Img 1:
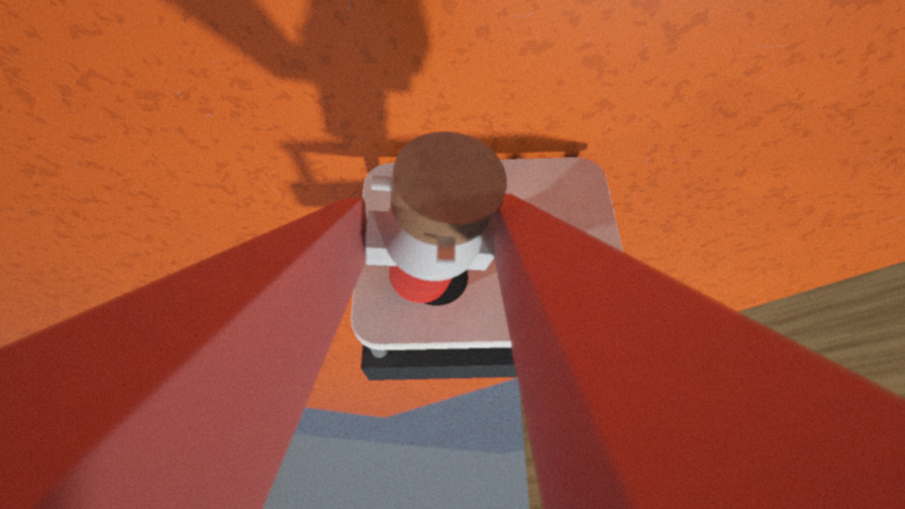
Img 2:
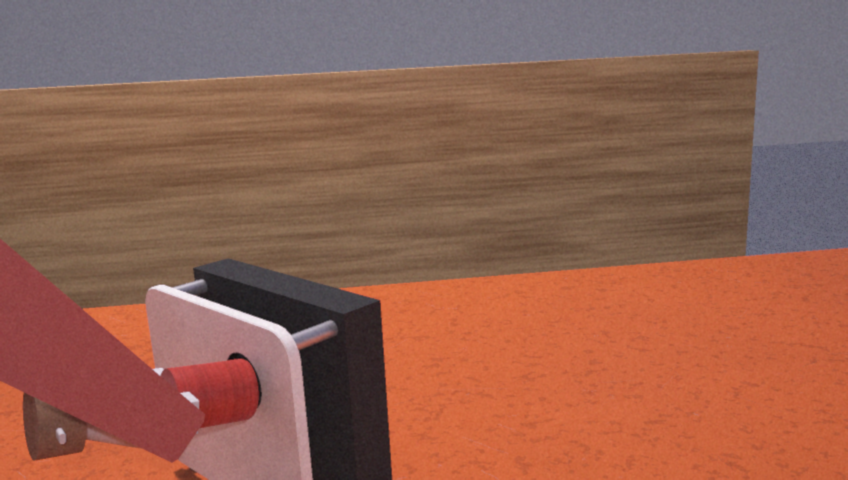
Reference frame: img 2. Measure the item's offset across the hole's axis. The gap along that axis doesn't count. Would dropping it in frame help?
No
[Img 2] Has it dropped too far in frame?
Yes
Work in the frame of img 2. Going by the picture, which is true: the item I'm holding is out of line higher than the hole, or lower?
lower
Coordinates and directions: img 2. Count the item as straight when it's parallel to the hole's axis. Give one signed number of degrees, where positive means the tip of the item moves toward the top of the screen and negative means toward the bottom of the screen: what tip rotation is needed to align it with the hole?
13
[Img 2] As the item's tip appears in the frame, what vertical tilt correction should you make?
Tip tilted up
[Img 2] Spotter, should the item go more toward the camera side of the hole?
No
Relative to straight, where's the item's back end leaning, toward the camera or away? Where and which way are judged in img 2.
It's leaning away from the camera.
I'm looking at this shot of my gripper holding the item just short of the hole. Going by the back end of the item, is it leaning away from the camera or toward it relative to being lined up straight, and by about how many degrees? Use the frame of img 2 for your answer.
Away from the camera, 5°
